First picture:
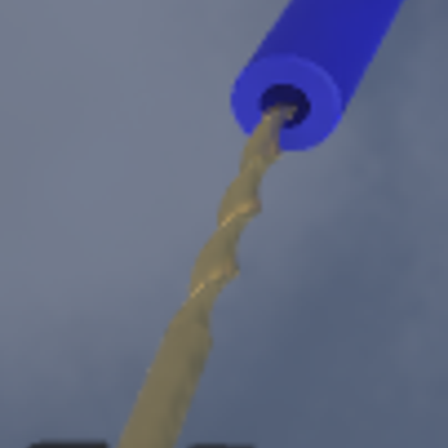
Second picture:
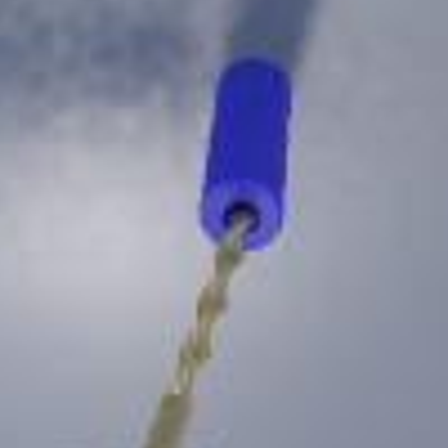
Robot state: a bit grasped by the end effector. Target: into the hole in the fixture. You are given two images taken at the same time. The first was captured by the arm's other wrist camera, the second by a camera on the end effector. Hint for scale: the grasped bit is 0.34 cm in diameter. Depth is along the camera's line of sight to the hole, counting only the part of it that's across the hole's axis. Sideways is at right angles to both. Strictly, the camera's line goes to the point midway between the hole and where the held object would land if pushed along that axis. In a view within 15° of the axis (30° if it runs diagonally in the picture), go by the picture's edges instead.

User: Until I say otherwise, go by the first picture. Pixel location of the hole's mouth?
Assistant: (284, 106)
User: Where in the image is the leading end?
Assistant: (279, 111)
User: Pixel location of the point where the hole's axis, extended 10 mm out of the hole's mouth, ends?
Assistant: (243, 173)
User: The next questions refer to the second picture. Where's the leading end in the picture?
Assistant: (244, 218)
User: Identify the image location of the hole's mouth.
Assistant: (241, 218)
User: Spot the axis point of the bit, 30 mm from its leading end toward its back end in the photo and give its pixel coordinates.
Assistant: (182, 386)
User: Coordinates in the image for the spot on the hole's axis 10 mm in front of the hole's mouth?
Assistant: (236, 265)
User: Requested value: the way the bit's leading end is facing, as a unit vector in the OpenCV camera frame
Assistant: [0.24, -0.75, 0.62]
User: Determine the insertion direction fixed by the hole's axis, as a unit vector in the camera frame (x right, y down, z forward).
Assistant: [0.08, -0.71, 0.70]
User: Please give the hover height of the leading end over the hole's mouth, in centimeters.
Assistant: 0.05 cm
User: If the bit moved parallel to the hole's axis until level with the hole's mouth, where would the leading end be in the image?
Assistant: (244, 216)
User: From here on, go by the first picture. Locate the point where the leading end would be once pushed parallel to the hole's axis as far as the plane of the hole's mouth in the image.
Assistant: (281, 109)
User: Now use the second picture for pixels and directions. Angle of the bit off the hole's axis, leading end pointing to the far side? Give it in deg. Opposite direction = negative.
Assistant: -6
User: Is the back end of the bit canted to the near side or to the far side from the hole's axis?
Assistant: Far side
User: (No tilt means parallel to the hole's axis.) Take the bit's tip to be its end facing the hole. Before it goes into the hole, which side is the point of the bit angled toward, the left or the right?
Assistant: It's angled toward the right.
